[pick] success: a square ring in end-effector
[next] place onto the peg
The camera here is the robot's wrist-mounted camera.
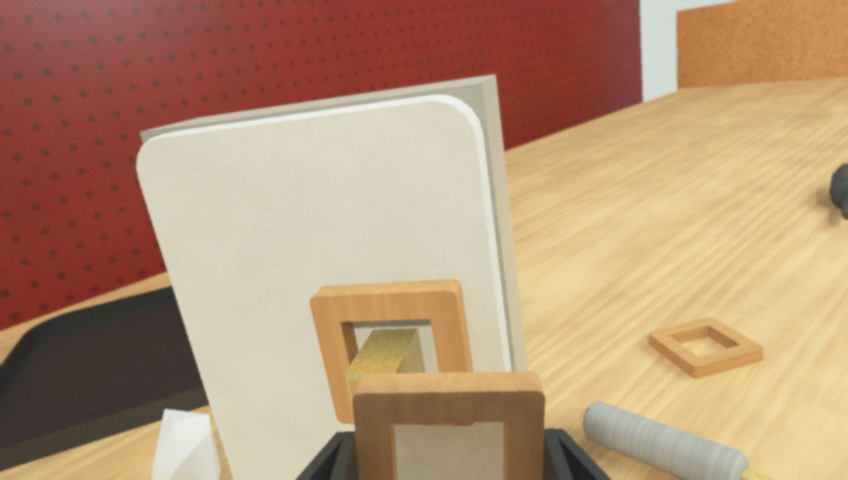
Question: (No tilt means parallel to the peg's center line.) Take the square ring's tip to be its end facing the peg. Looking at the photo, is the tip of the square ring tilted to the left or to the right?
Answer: To the left.
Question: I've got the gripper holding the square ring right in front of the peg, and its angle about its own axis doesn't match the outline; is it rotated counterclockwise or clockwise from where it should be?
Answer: It's rotated 7° clockwise from where it should be.
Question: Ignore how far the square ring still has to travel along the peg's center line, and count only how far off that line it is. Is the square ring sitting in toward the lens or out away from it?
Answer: out
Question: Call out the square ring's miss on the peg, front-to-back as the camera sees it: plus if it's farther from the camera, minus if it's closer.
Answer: +0.6 mm
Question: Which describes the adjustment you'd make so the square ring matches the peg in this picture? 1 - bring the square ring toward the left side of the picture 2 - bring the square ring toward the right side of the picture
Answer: 1
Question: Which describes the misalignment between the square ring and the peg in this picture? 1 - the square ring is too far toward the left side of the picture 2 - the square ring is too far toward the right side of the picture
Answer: 2
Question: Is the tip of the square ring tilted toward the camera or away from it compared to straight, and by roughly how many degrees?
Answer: Away from the camera, 4°
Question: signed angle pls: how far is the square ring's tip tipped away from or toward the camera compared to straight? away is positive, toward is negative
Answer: +4°
